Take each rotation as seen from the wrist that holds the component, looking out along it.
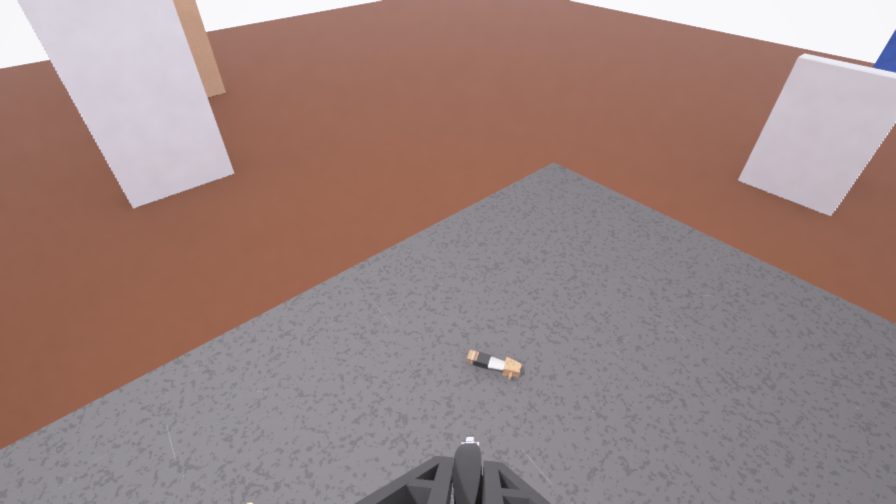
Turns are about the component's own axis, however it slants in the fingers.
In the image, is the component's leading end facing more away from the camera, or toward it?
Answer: away
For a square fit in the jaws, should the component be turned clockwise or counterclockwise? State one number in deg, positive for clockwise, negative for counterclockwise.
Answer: +7
